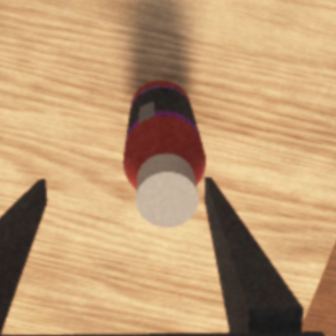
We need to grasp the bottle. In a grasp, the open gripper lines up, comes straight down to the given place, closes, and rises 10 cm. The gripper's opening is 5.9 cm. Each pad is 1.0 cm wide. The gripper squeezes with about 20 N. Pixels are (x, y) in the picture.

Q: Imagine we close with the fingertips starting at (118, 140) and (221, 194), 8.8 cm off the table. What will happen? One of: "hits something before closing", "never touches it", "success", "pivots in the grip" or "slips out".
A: success
